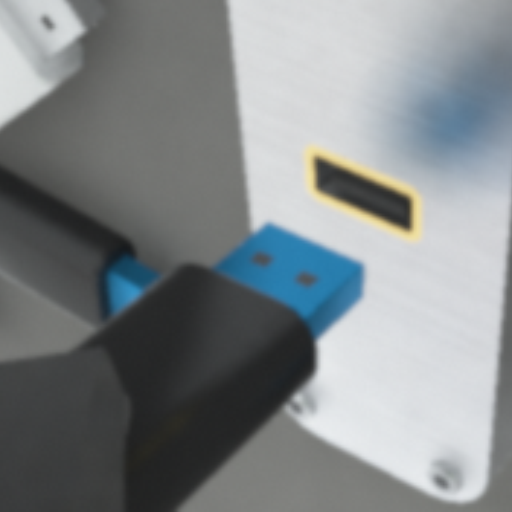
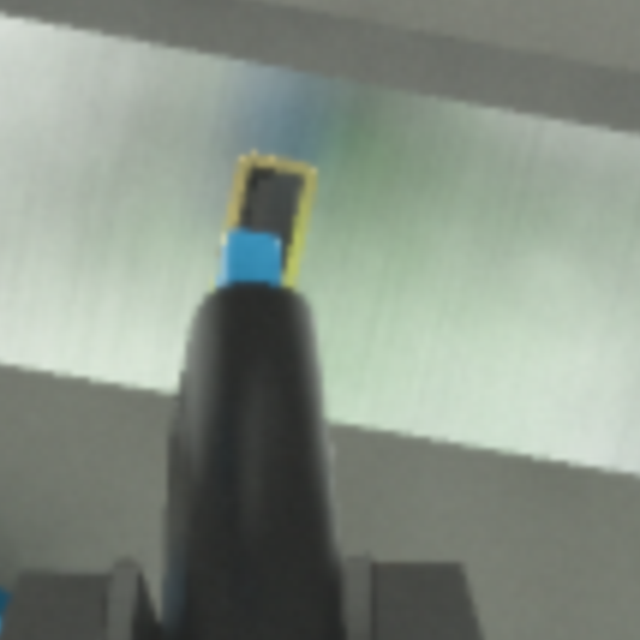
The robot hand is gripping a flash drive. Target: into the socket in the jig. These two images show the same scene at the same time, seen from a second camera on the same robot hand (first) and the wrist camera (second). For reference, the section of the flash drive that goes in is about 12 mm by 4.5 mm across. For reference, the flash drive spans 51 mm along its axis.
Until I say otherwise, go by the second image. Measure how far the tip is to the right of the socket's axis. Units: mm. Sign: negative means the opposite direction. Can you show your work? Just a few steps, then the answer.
Tip at [239, 294], socket at [264, 233]
Gap along the axis ≈ 9.7 mm
Pushed straight in, it lands at [248, 239]
Its miss has a component of 15.1 px to the left
Scale that way ≈ 11.23 px/mm
Offset = 15.1 / 11.23 = 1.3 mm
Answer: -1.3
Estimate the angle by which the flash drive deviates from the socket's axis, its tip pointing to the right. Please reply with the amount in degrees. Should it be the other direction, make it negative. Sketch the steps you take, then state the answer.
Tip at [239, 294]
30 mm back along its center line: [246, 537]
If it were straight, that would be at [204, 522]
The difference has a component of 44.4 px to the right
At about 15.1 px/mm, that's 44.4 / 15.1 = 2.9 mm
Its rear end leans asin(2.9 / 30) = 6° that way, so its tip points to the left
Answer: -6
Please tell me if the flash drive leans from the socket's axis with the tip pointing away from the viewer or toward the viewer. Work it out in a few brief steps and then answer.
Tip at [239, 294]
30 mm back along its center line: [246, 537]
If it were straight, that would be at [204, 522]
The difference has a component of 11.7 px away from the viewer
At about 13.02 px/mm, that's 11.7 / 13.02 = 0.9 mm
Its rear end leans asin(0.9 / 30) = 2° that way, so its tip points toward the viewer
Answer: toward
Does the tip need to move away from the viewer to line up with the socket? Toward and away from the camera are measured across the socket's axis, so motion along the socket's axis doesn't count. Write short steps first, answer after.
The second image: tip at [239, 294], socket at [264, 233]
The first image: tip at [316, 258], socket at [362, 193]
Let g be the gap along the axis, d the offset away from the second image's camera, and s the offset to the right in the second image
s ≈ -1.3 mm
In the second image it looks 5.2 mm out along the axis: 0.46 g + 0.89 d + 0.01 s = 5.2
In the first image it looks 7.9 mm out along the axis: 0.78 g - 0.38 d - 0.5 s = 7.9
Solving: g = 9.7 mm, d = 0.8 mm
Answer: no
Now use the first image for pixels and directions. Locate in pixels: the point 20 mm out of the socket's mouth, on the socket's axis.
[246, 305]
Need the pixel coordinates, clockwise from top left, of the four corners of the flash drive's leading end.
[268, 219], [366, 262], [364, 298], [268, 254]
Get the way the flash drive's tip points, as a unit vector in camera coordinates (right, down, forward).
[0.54, -0.61, 0.57]
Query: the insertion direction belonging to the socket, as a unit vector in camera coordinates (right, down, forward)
[0.57, -0.66, 0.49]
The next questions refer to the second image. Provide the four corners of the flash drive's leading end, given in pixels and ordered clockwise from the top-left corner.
[226, 227], [280, 234], [253, 358], [200, 352]
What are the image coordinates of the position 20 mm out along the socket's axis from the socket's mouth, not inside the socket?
[248, 353]
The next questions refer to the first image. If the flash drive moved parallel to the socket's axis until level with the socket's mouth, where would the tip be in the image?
[370, 206]
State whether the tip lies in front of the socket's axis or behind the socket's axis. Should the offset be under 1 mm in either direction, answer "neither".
neither
